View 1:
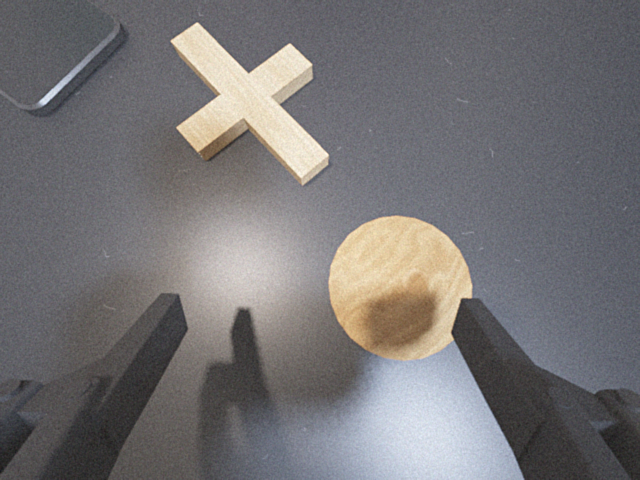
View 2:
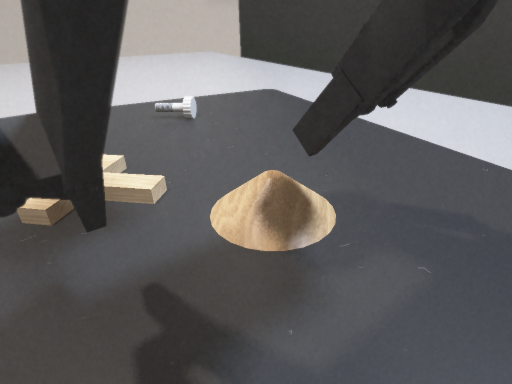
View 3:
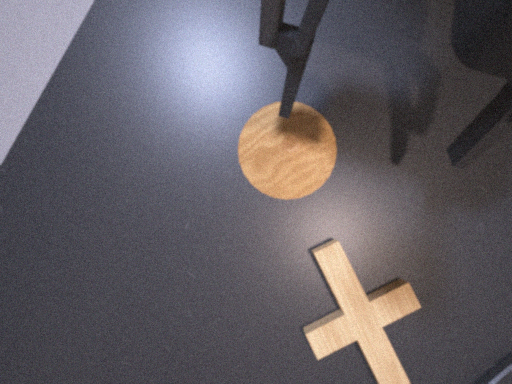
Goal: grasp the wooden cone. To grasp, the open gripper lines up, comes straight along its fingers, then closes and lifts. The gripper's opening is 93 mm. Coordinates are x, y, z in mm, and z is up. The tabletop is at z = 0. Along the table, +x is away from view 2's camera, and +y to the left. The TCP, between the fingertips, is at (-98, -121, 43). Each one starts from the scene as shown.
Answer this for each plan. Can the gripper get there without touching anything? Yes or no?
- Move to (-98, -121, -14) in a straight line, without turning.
No
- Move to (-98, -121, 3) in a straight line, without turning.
No
